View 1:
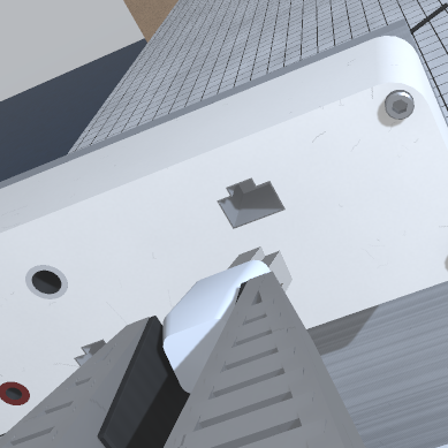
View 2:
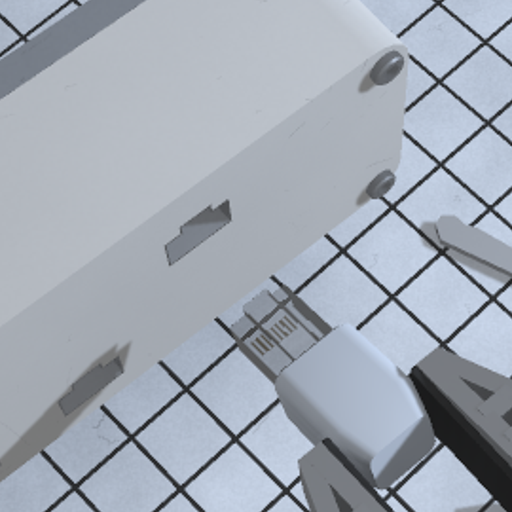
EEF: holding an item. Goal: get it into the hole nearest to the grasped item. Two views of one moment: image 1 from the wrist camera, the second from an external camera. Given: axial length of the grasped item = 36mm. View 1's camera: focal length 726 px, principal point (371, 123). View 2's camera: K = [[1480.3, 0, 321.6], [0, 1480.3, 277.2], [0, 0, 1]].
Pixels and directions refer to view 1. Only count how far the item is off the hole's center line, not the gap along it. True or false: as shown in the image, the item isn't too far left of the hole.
True
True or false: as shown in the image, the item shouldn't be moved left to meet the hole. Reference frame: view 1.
False
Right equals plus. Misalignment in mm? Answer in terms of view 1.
5.4 mm
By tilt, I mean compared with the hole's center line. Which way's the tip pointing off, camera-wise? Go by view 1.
Away from the camera.
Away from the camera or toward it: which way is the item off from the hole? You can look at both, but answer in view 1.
away
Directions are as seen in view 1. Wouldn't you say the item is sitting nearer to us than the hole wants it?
No
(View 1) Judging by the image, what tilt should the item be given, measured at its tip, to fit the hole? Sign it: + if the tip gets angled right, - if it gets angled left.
-10°
